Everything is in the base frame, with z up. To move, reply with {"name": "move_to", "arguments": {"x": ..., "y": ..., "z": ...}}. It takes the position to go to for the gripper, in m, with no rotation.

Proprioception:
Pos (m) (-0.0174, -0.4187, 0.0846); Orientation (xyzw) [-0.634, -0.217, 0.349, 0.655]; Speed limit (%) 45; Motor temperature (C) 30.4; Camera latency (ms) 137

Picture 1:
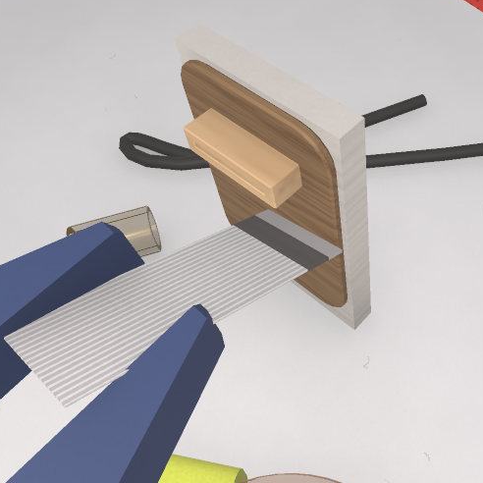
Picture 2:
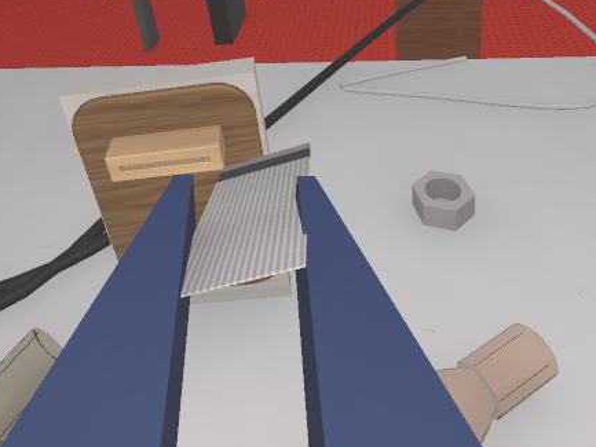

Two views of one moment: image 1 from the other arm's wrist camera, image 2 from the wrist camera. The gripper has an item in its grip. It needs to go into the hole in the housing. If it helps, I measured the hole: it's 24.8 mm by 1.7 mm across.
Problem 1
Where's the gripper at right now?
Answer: (-0.0174, -0.4187, 0.0846)
